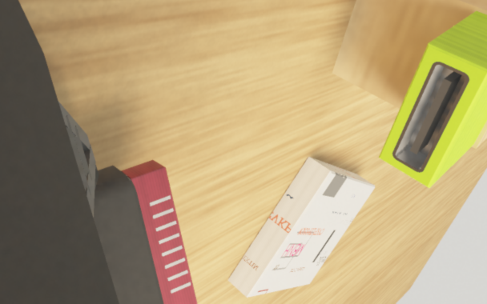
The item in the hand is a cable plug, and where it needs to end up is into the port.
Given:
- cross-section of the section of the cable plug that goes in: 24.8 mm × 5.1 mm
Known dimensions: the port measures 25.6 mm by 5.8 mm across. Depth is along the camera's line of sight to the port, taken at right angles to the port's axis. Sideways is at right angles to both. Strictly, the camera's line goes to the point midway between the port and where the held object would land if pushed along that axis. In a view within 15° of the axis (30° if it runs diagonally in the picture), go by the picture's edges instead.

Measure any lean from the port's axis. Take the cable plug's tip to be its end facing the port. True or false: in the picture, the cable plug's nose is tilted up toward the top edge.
False
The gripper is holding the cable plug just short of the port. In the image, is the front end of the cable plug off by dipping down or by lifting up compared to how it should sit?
down
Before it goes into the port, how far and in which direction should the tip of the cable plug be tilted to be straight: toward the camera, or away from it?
12° away from the camera
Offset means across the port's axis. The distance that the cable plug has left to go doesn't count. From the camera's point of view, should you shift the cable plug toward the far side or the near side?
The near side
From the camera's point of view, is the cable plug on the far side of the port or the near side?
The far side
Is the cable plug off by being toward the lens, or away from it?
Away from the lens, 4.5 mm.
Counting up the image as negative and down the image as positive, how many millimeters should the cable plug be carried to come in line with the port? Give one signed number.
+10.6 mm
